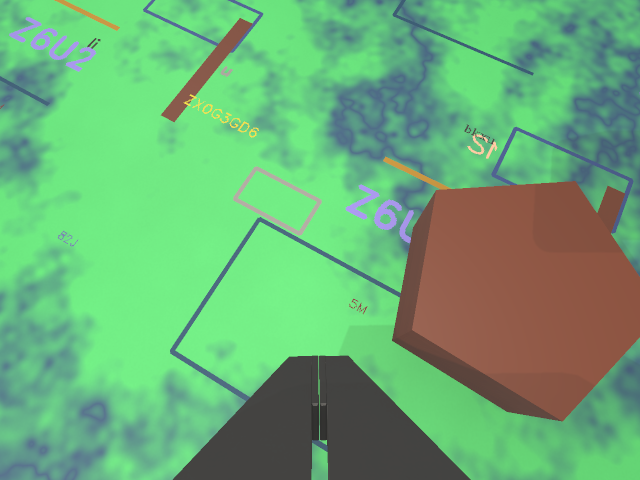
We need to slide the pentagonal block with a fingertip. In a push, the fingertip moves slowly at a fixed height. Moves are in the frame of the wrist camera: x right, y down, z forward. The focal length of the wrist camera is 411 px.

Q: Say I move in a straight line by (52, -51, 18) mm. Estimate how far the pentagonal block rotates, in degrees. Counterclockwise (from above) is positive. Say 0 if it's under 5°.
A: -42
